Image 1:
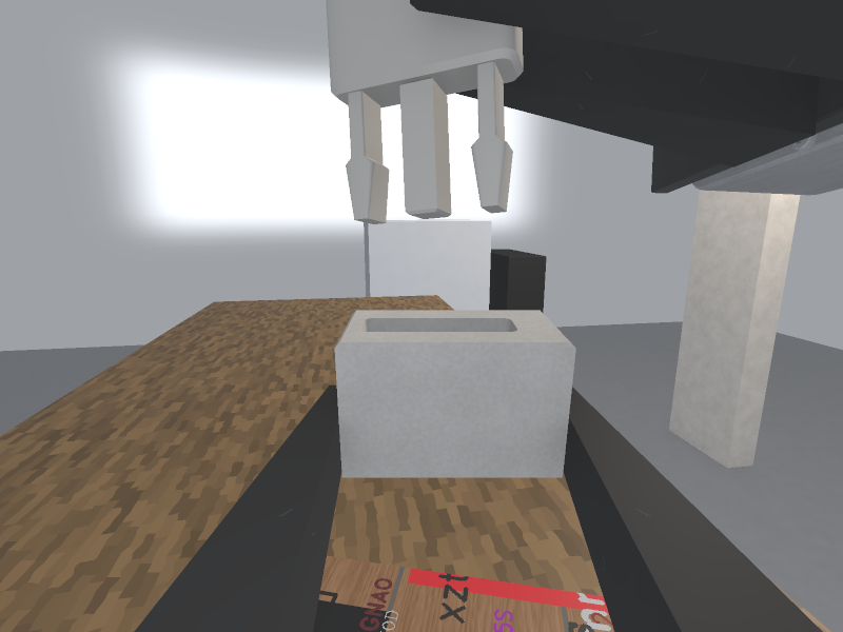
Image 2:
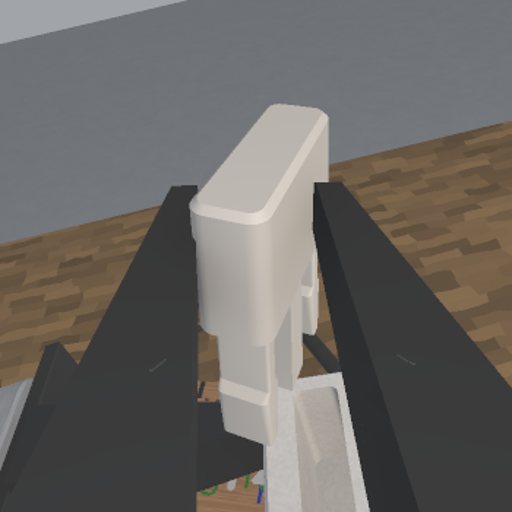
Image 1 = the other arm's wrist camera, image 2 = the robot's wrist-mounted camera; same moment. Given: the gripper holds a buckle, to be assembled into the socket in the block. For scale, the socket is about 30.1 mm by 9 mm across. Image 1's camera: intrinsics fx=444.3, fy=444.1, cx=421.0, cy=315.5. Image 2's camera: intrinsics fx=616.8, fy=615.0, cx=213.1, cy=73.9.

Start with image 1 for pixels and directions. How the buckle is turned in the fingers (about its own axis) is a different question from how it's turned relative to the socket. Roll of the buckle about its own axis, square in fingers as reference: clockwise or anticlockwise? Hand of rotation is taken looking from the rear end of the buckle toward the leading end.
clockwise

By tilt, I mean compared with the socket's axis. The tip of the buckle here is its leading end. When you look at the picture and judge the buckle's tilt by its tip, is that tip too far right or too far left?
The tip is too far right.

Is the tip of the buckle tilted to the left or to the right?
The tip is tilted to the right.

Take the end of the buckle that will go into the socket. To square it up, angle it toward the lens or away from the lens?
Away from the lens

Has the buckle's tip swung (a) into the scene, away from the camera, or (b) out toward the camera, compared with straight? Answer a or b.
b

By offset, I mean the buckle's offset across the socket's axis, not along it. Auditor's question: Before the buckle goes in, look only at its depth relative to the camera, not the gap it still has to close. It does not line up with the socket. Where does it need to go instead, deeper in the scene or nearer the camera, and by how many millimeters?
Deeper in the scene, 3.7 mm

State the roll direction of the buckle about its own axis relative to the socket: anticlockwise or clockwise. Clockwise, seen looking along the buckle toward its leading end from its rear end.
clockwise

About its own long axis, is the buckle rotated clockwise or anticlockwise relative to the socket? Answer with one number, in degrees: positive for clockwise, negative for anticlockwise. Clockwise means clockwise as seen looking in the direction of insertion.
21

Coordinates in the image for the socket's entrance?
(438, 324)

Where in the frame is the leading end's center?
(429, 215)

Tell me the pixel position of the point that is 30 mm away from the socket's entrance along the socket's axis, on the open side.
(440, 165)

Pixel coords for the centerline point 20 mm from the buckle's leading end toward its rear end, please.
(424, 99)

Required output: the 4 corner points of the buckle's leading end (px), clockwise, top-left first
(353, 219), (498, 205), (507, 211), (373, 224)

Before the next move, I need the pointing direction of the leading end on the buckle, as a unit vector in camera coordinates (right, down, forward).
[0.04, 1.00, 0.08]

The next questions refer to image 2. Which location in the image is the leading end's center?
(275, 372)

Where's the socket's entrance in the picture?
(323, 461)

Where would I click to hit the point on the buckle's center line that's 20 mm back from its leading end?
(271, 278)

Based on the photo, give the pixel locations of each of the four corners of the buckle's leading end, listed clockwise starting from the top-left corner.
(277, 313), (318, 324), (272, 447), (223, 430)

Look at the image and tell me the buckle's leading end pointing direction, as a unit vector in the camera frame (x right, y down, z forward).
[0.06, 0.93, 0.37]

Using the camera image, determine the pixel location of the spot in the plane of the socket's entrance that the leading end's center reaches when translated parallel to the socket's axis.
(302, 453)

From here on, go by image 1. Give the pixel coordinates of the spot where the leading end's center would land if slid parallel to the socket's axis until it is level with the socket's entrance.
(428, 330)

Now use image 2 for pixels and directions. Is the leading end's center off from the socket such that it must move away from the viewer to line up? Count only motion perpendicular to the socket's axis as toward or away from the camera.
no

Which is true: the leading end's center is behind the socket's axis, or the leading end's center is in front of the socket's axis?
behind
